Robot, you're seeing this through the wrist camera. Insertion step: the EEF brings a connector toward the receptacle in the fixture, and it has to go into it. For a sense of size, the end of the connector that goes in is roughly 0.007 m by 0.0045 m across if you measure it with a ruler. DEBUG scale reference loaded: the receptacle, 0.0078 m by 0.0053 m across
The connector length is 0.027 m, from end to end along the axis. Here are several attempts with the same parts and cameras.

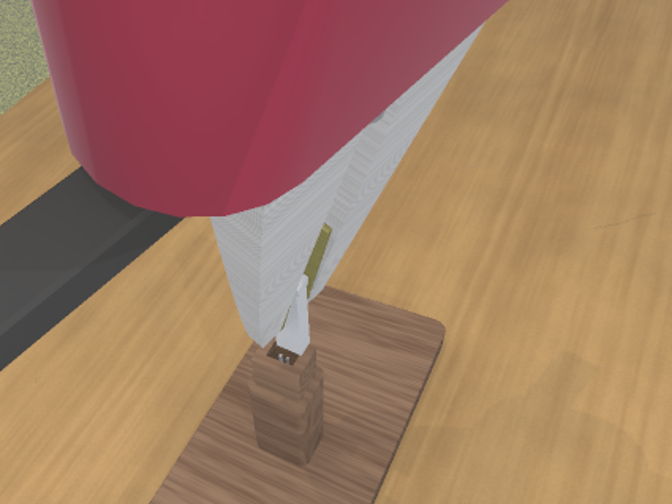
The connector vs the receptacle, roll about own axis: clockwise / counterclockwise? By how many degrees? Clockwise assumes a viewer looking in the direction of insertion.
clockwise, 4 degrees
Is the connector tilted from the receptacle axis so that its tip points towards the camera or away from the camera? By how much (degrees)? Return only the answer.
away, 3 degrees
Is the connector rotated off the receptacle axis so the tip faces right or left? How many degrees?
right, 1 degree
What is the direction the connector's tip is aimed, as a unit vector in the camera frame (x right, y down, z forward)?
[0.19, 0.61, 0.77]

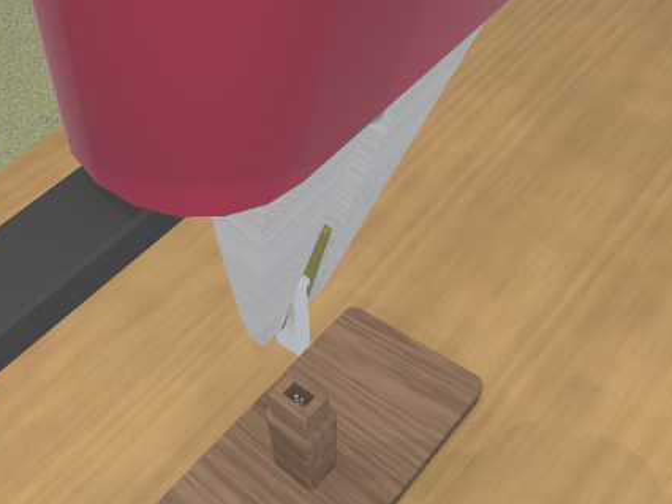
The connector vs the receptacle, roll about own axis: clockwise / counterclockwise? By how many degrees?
0 degrees
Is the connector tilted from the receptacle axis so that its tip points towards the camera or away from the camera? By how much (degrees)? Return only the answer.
0 degrees
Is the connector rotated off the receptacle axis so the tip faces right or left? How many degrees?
0 degrees
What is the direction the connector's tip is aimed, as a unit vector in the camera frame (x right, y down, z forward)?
[0.19, 0.61, 0.77]

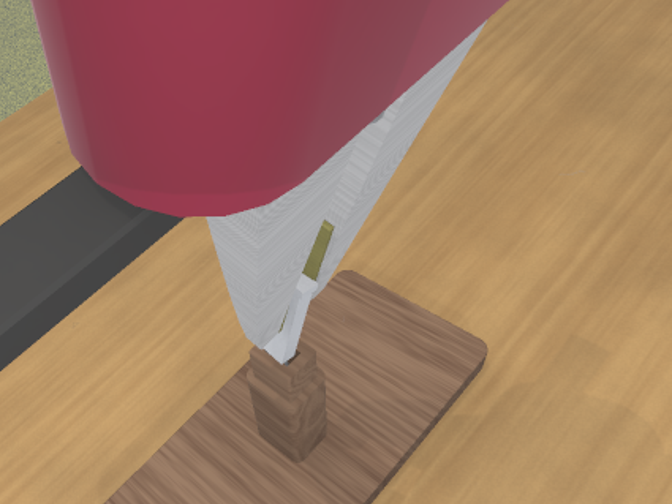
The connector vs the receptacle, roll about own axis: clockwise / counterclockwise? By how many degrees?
clockwise, 4 degrees
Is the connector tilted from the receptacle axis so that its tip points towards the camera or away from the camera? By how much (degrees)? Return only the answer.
towards, 4 degrees
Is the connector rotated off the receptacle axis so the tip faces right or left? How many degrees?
left, 14 degrees
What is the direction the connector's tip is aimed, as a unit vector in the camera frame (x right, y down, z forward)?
[-0.05, 0.68, 0.73]

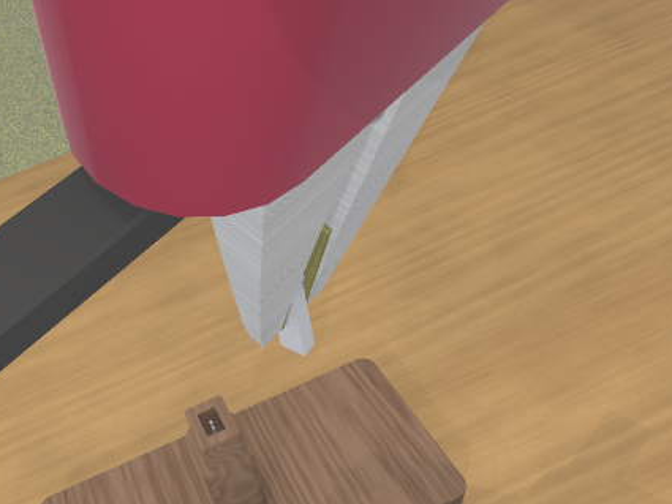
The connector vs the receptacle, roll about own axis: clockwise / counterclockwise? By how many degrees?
counterclockwise, 29 degrees
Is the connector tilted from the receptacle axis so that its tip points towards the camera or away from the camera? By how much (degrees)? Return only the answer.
0 degrees
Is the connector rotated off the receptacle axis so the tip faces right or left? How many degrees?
right, 3 degrees
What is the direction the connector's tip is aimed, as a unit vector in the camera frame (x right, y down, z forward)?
[0.27, 0.64, 0.72]

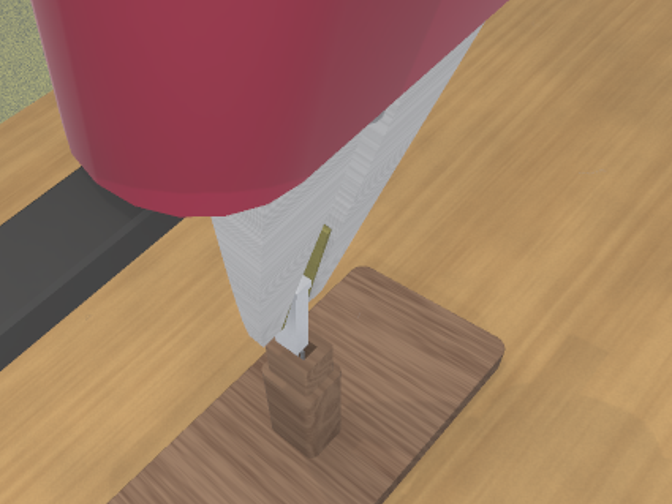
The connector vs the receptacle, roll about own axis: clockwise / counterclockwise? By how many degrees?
counterclockwise, 1 degree
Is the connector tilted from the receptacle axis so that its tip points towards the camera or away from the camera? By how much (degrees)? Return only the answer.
away, 2 degrees
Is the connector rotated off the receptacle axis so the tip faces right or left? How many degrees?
left, 2 degrees
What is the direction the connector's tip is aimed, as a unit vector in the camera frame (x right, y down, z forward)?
[0.16, 0.59, 0.79]
